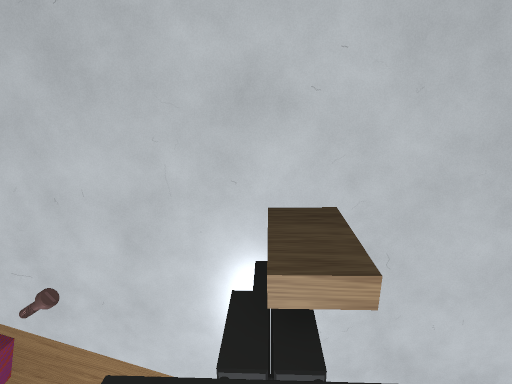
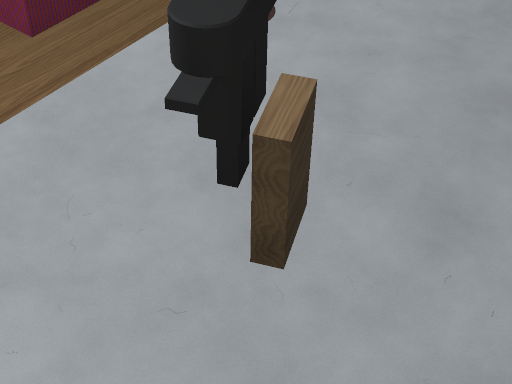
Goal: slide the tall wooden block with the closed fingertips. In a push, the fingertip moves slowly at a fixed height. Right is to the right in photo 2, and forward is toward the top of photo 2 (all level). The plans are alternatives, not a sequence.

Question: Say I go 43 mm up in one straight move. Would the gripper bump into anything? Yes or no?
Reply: No

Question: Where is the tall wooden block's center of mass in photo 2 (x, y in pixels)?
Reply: [282, 173]

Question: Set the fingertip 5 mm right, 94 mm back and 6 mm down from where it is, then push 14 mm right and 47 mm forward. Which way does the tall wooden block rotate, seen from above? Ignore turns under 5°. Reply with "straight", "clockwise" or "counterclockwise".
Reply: straight

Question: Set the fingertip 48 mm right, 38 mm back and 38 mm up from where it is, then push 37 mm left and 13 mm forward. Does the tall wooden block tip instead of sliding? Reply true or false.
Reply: true

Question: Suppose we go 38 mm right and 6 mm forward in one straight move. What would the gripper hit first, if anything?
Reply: The tall wooden block

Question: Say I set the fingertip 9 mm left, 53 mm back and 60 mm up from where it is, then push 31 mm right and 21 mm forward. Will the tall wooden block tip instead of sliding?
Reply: Yes
